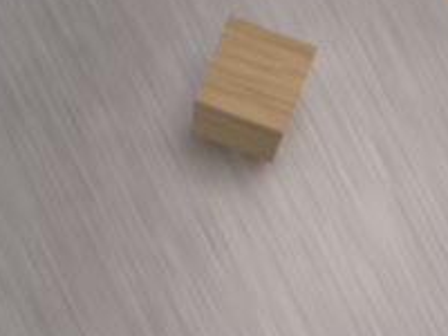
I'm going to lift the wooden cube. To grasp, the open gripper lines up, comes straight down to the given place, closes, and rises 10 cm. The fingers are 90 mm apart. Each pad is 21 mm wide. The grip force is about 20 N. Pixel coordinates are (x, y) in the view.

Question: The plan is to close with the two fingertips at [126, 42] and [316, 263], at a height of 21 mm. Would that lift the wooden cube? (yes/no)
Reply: no
